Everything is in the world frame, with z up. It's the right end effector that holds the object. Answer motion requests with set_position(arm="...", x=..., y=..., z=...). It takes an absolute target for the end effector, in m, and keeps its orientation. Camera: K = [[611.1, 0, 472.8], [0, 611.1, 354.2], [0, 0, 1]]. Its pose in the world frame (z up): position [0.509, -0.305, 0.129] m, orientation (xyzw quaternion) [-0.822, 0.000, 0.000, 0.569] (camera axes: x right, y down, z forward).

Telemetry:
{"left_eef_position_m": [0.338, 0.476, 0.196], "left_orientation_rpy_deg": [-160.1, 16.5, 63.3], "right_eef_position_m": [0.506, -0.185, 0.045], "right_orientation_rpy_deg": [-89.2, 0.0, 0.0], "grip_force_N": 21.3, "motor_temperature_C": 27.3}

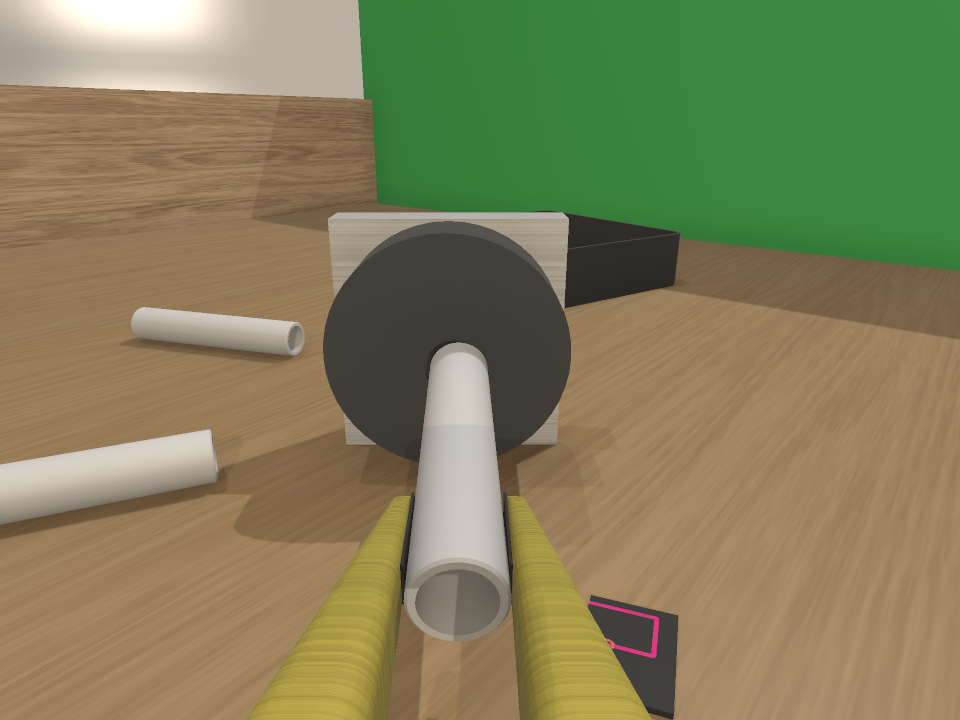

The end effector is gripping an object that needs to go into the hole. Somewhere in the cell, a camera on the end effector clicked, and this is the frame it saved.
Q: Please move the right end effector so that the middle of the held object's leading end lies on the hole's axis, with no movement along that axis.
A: set_position(arm="right", x=0.505, y=-0.185, z=0.044)

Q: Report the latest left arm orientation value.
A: [-160.1, 16.5, 63.3]
